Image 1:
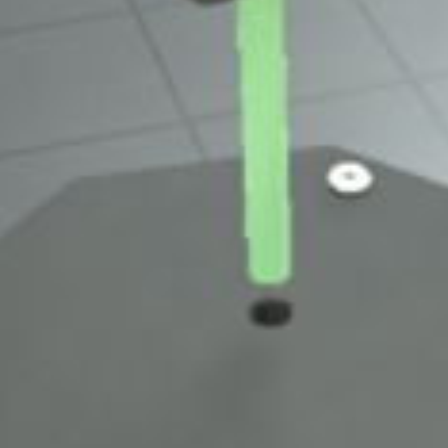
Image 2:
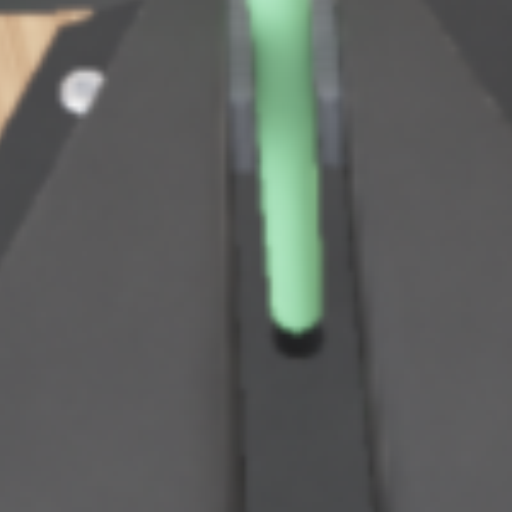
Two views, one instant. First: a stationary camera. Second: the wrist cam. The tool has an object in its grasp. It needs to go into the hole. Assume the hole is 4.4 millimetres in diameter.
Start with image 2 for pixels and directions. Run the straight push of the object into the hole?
Yes. It's lined up and straight, so slide it straight in.
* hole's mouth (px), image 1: (270, 311)
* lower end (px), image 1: (269, 273)
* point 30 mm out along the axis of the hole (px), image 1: (260, 65)
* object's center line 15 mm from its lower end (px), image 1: (265, 151)
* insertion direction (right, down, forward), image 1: [0.06, 0.85, 0.53]
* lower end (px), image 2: (297, 309)
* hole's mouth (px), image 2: (298, 335)
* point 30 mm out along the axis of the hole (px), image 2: (291, 158)
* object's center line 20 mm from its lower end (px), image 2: (290, 191)
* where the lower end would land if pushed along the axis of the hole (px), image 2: (298, 335)
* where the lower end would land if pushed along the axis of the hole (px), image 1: (271, 311)
